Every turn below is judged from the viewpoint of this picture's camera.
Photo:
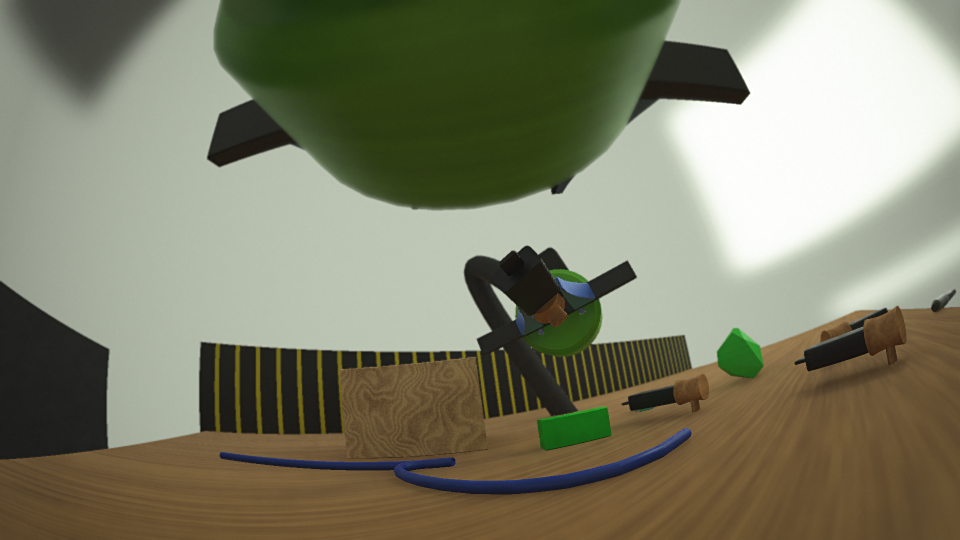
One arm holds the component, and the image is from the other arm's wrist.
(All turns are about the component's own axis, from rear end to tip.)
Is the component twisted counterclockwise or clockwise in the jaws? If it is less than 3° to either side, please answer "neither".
counterclockwise
